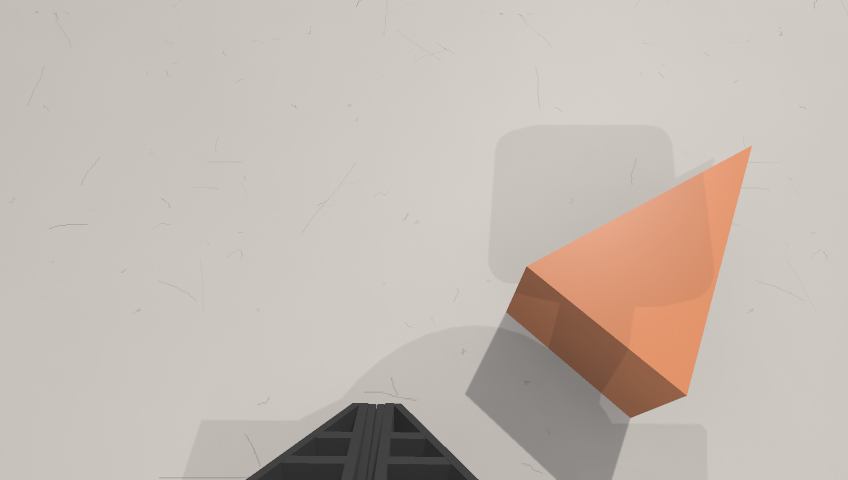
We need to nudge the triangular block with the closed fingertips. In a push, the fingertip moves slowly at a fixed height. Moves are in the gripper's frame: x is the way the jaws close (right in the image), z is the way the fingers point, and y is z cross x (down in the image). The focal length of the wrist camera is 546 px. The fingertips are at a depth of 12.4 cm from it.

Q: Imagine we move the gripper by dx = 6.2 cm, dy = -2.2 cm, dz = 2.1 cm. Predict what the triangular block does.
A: It slides along with almost no turn.
